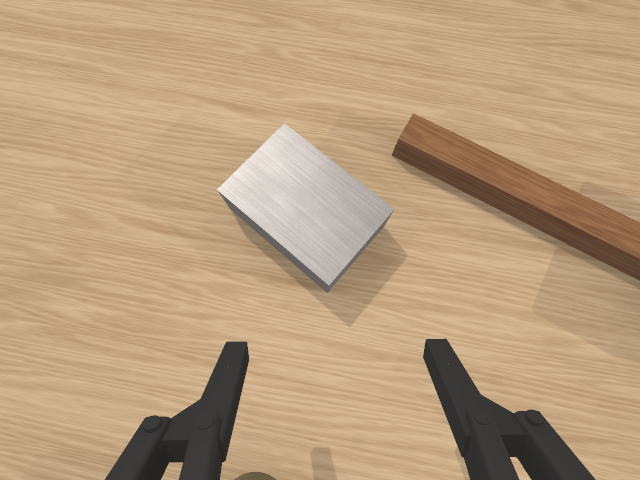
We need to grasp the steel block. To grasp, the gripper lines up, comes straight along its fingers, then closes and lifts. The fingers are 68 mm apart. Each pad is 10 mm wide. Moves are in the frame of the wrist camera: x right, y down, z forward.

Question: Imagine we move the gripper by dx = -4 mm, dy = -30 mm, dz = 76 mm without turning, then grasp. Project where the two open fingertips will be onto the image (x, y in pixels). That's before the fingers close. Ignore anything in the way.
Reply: (267, 261) and (381, 259)

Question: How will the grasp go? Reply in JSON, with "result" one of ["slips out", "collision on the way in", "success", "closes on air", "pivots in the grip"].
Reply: {"result": "slips out"}

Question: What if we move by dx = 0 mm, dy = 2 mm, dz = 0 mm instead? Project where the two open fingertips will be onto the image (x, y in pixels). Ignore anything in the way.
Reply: (248, 356) and (424, 353)

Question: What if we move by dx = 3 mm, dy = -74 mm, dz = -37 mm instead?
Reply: (231, 127) and (473, 125)
